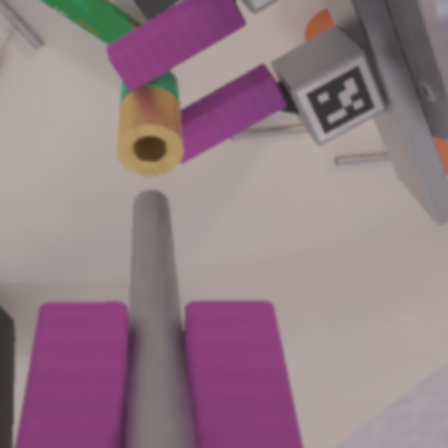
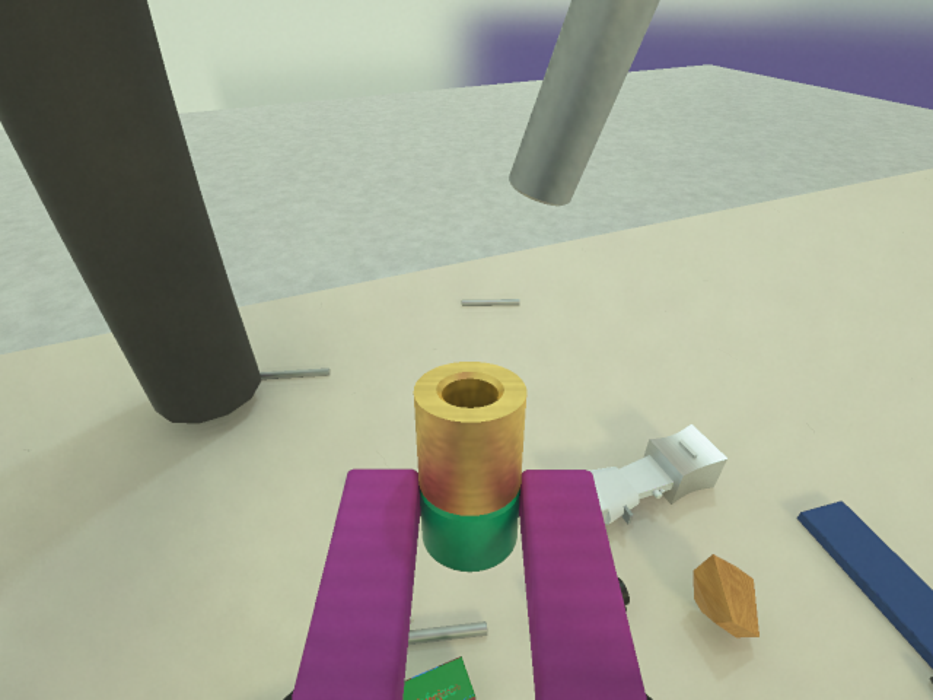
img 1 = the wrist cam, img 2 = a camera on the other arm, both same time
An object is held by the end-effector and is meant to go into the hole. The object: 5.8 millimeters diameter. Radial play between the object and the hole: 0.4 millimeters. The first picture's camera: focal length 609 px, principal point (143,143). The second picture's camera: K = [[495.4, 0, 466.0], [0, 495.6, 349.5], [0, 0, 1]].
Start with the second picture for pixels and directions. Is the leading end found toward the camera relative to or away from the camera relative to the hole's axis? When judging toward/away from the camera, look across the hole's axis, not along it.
Toward

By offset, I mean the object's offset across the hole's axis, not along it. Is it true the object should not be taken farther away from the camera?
No

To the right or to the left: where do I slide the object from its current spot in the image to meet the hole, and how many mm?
To the left, 6 mm

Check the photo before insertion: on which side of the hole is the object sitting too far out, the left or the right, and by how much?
The right, 6 mm

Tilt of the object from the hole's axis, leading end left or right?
Left

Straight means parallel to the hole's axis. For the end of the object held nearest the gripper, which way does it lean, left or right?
right

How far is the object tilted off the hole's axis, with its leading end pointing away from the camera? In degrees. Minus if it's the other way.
9

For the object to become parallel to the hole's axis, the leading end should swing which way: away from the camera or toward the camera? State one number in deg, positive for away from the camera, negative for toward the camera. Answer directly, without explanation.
-9
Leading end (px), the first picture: (151,205)
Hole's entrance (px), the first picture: (150,151)
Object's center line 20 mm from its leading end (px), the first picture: (153,268)
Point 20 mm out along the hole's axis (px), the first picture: (150,224)
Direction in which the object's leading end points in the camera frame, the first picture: [0.00, -0.31, 0.95]
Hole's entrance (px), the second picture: (470,388)
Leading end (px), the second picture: (538,191)
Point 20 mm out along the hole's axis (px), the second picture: (470,213)
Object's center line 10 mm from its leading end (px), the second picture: (587,68)
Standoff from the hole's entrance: 23 mm
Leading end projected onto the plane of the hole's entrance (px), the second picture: (524,405)
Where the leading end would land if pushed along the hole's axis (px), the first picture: (150,122)

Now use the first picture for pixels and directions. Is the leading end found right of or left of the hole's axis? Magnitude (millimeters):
0 mm

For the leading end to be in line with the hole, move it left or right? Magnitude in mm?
0 mm
